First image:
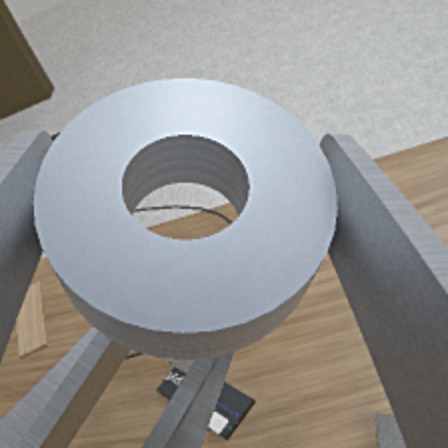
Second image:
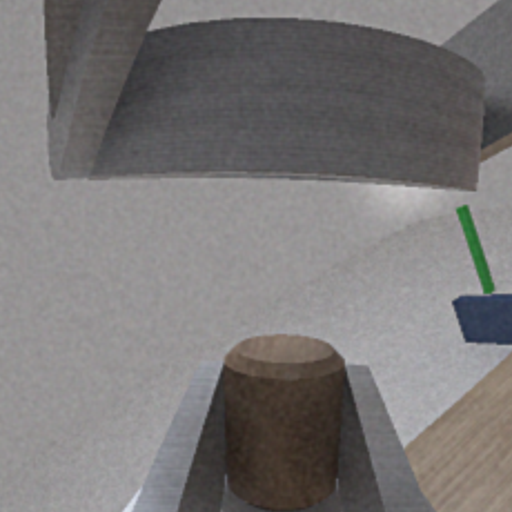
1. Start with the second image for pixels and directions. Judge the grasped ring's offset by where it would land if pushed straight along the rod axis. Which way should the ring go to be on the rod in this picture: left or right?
right
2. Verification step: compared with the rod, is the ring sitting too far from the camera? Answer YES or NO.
NO
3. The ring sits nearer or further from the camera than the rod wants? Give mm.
Nearer, 6.0 mm.
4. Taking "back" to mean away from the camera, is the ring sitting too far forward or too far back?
too far forward
